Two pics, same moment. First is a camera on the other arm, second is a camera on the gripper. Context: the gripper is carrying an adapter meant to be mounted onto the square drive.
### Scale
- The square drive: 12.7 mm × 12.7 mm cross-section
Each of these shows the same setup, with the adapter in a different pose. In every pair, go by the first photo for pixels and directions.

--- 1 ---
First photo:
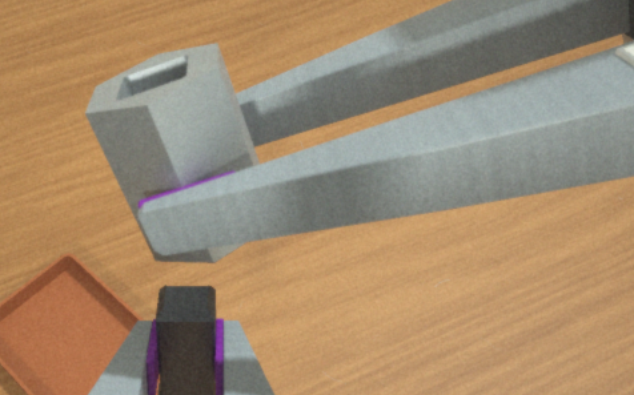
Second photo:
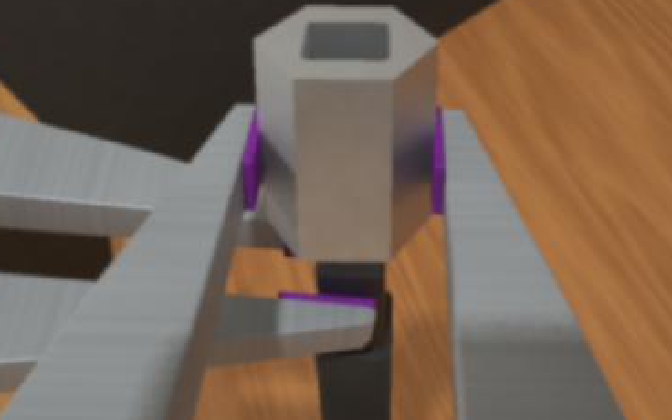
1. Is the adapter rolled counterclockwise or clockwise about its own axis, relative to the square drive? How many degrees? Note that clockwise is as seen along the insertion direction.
Counterclockwise, 0.8 degrees
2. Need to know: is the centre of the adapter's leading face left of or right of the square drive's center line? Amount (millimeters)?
Right, 6.2 mm
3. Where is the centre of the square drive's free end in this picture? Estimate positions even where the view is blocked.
(186, 298)
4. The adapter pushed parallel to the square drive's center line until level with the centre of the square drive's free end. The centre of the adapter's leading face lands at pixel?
(215, 297)
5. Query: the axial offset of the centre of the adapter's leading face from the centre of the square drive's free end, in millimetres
17.7 mm

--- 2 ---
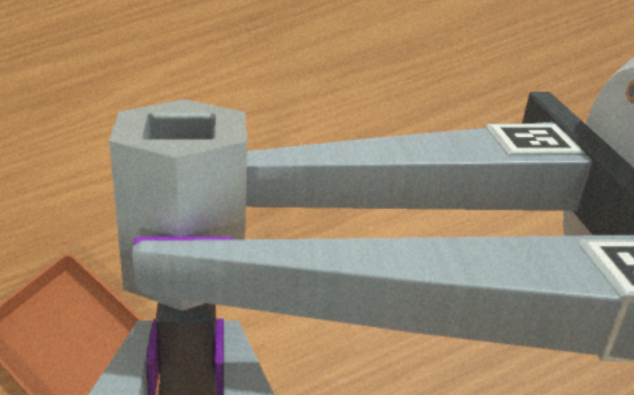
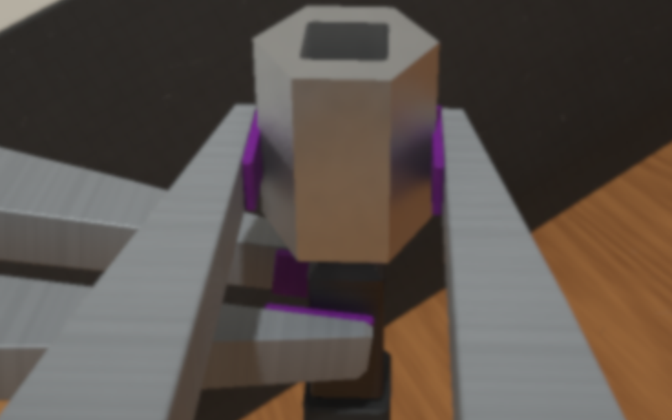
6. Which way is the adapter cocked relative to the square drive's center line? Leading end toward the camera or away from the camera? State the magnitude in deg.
0.0 degrees
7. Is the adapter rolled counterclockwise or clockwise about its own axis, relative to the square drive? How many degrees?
0.0 degrees
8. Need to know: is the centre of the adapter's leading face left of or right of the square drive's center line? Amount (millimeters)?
0.0 mm
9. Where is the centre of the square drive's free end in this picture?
(186, 298)
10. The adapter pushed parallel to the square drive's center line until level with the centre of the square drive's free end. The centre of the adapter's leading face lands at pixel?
(186, 298)
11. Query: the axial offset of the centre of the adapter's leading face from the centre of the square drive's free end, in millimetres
6.8 mm

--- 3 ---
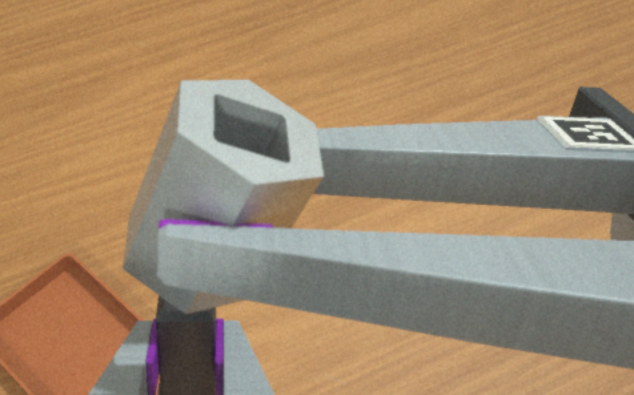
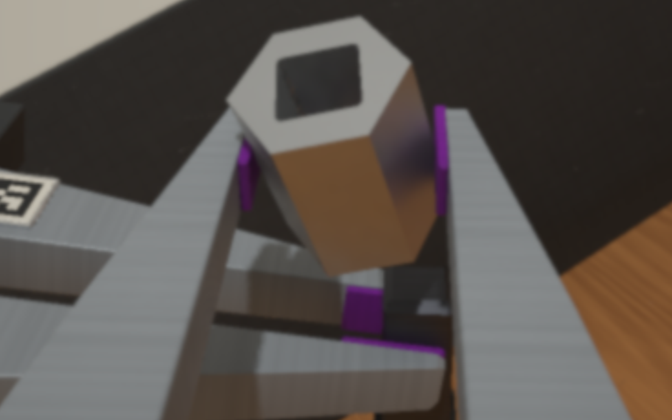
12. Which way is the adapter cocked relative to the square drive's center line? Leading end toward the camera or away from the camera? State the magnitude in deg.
Away, 14.7 degrees
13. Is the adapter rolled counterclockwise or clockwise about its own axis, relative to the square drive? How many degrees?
Counterclockwise, 2.9 degrees
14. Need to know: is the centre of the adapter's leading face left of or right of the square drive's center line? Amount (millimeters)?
Right, 0.4 mm
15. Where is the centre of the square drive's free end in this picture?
(186, 298)
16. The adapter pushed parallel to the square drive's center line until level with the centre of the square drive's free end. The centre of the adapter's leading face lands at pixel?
(189, 324)
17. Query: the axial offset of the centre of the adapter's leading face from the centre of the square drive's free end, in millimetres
15.9 mm

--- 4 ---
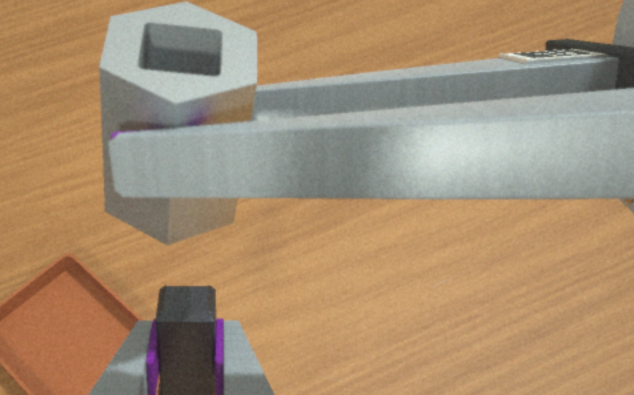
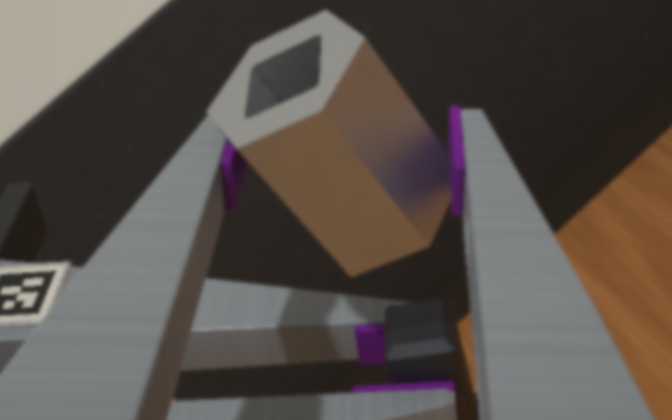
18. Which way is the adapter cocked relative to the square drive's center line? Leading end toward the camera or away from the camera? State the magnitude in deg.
Away, 17.9 degrees
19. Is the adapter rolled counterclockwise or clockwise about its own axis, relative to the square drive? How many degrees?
Clockwise, 0.5 degrees
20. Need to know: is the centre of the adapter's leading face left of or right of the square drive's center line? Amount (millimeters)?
Left, 2.0 mm
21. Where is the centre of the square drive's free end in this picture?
(186, 298)
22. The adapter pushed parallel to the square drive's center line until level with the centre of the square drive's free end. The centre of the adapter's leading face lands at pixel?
(176, 297)
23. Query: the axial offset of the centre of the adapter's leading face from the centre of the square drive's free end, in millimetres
25.5 mm
